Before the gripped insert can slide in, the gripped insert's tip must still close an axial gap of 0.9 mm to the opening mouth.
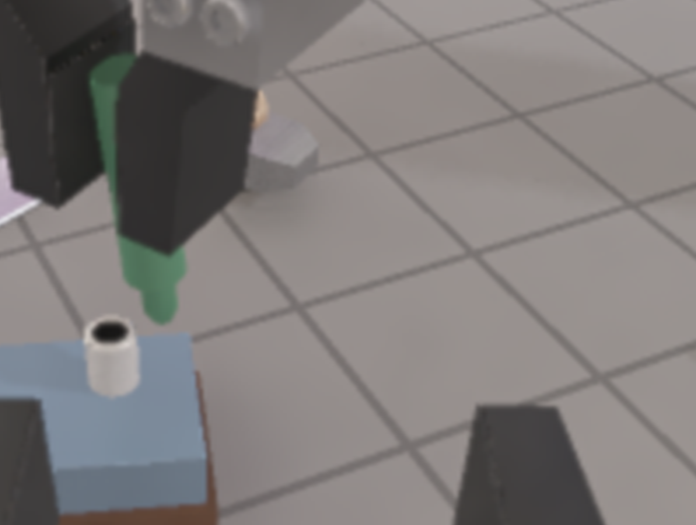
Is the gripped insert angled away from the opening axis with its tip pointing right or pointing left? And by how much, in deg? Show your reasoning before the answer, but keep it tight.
Tip at [162, 317]
30 mm back along its center line: [139, 176]
If it were straight, that would be at [157, 176]
The difference has a component of 17.9 px left
At about 6.15 px/mm, that's 17.9 / 6.15 = 2.9 mm
Its tail end leans asin(2.9 / 30) = 6° that way, so its tip points right
So: right, 6 degrees
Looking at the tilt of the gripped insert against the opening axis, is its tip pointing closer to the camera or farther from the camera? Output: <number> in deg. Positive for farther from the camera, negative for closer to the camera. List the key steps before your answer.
If it were straight, the gripped insert would be seen about 49° from end-on
It's seen about 51° from end-on
Its tail end leans 51 - 49 = 2° farther from the camera, so its tip points closer to the camera
So: -2
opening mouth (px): [110, 332]
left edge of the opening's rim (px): [90, 333]
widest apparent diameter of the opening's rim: 38 px
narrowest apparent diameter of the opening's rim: 25 px
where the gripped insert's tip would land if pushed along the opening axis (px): [162, 321]
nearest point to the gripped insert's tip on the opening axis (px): [109, 328]
